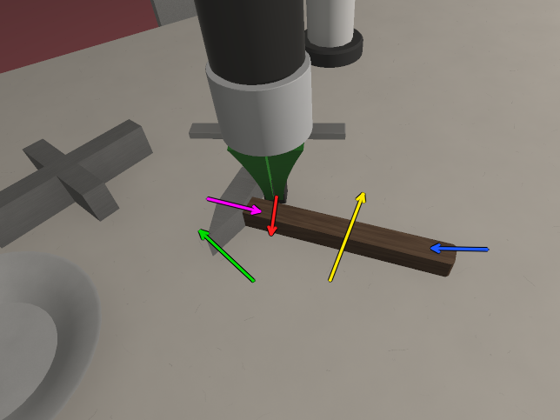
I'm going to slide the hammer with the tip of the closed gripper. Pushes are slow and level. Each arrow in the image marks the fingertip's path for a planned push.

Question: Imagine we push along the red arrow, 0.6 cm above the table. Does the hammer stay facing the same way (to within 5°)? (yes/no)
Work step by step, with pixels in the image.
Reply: The push goes from (276, 196) to (271, 234).
In the image, it goes mostly down.
The center of mass is at (250, 207).
The push's line passes right of the center of mass.
Pushing down, right of the center of mass, turns it clockwise.
Answer: no
